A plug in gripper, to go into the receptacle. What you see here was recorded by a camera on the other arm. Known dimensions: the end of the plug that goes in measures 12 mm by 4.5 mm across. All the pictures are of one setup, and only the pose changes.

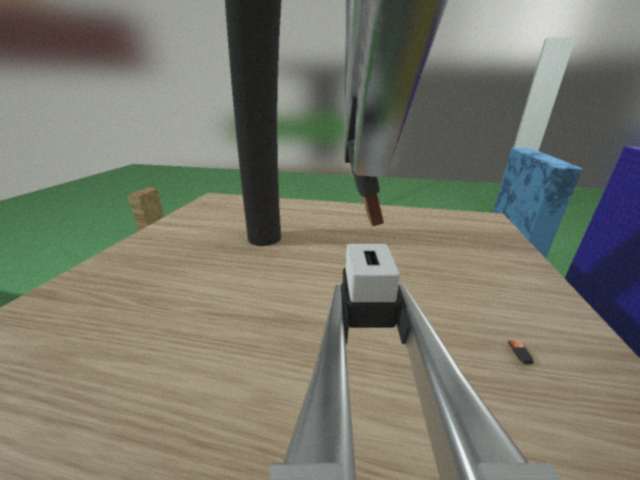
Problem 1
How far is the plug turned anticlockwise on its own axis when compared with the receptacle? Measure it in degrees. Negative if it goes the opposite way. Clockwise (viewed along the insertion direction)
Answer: 0.9
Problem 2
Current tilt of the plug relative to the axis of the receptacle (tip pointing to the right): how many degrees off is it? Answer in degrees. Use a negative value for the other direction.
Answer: 17.5
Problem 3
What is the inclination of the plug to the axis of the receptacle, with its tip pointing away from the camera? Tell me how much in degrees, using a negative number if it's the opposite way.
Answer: -2.7
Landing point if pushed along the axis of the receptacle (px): x=371, y=259
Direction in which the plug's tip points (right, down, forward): [0.29, 0.90, 0.34]

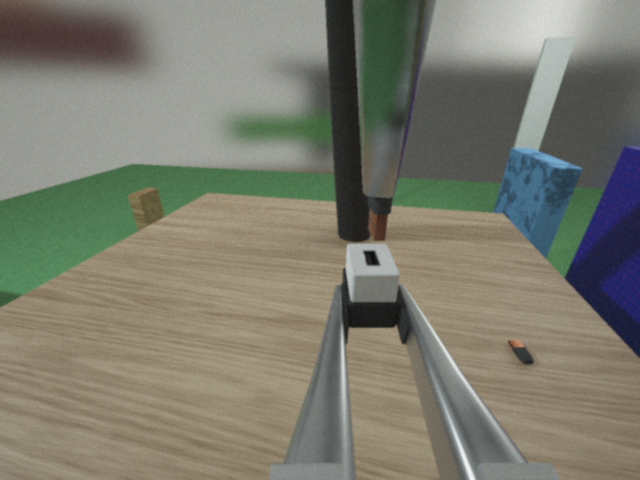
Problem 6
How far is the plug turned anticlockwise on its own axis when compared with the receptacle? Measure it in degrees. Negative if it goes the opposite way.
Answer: 4.3
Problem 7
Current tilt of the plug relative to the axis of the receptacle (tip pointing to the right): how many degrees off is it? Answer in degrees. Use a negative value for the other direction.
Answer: -0.1
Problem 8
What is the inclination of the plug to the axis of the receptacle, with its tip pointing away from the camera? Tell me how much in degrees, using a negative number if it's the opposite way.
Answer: -0.1
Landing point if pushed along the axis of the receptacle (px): x=375, y=248
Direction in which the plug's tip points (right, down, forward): [0.00, 0.89, 0.45]

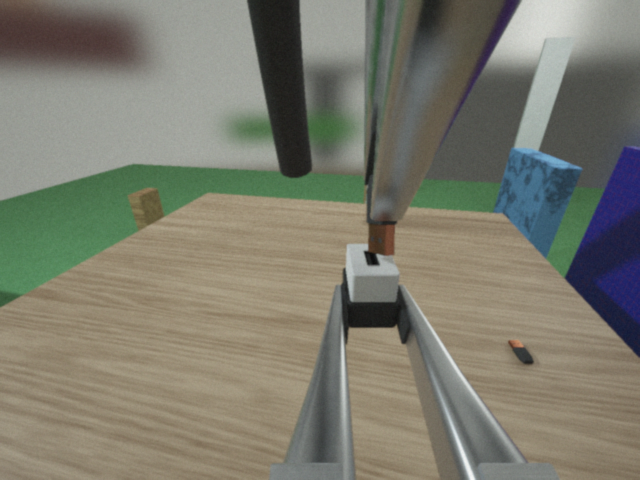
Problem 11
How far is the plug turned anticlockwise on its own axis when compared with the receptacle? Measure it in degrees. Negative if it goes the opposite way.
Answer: 23.0
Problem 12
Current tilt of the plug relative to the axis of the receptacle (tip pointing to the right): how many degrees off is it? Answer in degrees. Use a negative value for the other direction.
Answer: 4.7
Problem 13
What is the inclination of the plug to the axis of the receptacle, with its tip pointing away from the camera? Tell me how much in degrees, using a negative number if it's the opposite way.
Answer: -19.6
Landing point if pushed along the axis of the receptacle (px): x=379, y=263
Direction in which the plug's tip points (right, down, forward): [0.01, 0.99, 0.12]

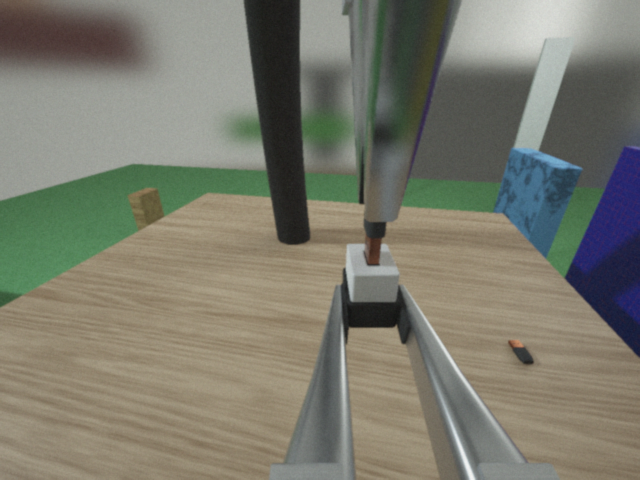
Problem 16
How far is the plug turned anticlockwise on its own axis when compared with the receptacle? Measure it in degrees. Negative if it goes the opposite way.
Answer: 0.0
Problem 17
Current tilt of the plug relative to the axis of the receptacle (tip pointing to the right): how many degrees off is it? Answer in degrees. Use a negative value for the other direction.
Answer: 0.0
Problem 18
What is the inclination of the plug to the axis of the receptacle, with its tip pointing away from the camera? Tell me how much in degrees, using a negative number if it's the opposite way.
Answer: 0.0
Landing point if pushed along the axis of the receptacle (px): x=371, y=257
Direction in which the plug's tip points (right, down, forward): [0.00, 0.89, 0.45]

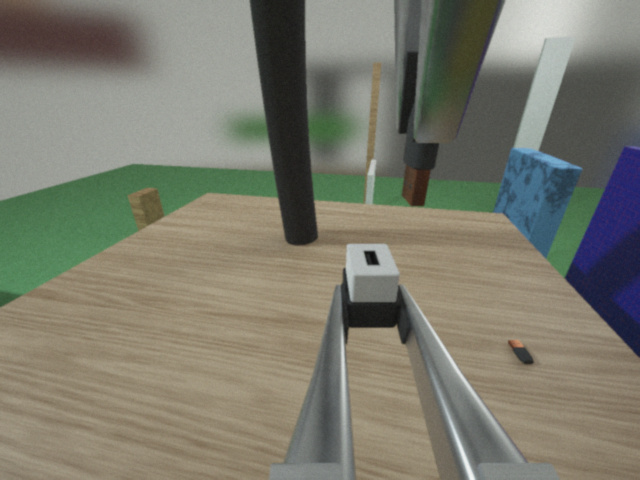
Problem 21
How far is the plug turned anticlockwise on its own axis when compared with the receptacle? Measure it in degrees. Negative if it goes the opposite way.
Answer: 0.0
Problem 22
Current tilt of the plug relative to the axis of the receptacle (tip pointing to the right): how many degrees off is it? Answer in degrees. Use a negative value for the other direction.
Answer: -0.7
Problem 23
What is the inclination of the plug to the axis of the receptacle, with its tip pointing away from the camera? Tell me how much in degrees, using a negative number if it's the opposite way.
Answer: -1.6
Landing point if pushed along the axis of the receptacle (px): x=401, y=272
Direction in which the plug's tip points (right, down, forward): [-0.02, 0.90, 0.43]

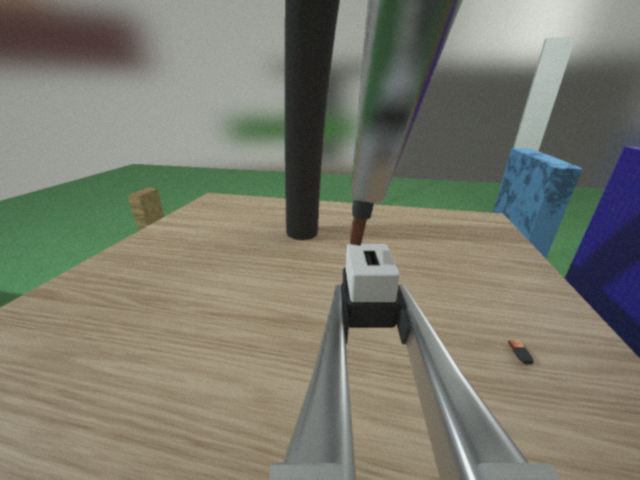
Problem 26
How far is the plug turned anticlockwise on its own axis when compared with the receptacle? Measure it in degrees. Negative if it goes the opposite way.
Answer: -6.2
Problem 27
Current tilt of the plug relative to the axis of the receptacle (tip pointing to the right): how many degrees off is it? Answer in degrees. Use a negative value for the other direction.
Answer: -7.6
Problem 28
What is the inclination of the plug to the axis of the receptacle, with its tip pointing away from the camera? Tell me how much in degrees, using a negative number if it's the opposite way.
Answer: 1.6
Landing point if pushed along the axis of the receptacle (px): x=354, y=255
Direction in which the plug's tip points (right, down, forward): [-0.13, 0.86, 0.49]

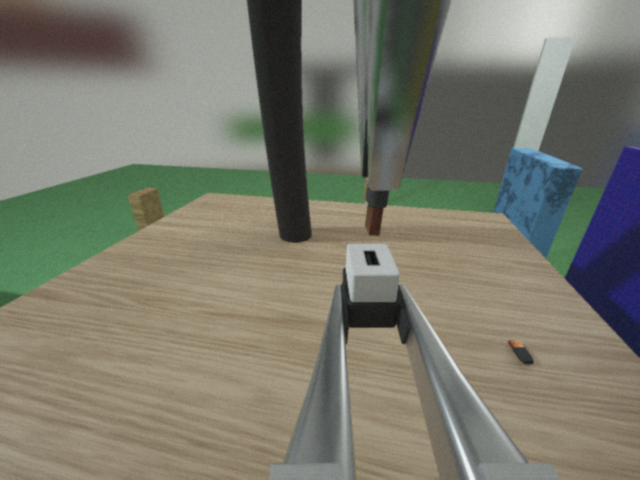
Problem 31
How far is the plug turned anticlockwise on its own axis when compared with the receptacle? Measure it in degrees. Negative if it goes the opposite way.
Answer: 0.0
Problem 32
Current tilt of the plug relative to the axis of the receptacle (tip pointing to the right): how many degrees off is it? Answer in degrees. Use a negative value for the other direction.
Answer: -2.6
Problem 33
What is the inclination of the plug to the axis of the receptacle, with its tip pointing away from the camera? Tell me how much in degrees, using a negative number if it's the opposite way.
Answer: -5.5
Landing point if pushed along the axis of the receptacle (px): x=370, y=249
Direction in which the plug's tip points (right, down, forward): [-0.06, 0.93, 0.37]

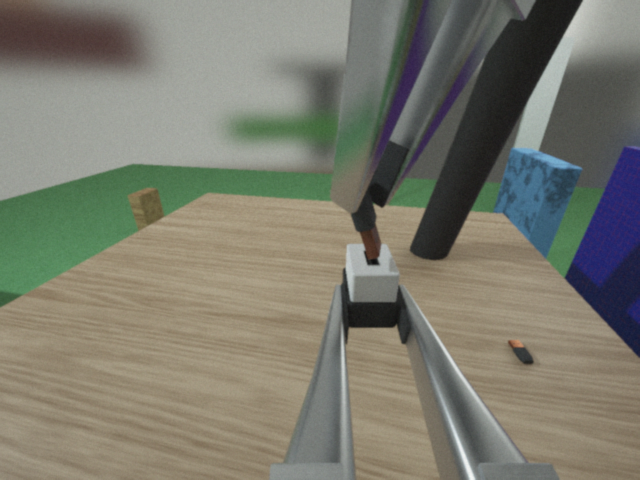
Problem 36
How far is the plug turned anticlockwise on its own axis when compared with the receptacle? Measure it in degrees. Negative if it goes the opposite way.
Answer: -14.4
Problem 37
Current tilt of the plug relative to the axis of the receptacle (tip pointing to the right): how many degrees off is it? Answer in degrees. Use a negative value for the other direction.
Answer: 20.2
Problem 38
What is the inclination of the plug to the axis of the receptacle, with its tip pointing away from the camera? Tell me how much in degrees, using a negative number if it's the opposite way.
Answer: -1.5
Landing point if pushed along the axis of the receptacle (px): x=374, y=263
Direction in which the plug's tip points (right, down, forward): [0.33, 0.88, 0.34]
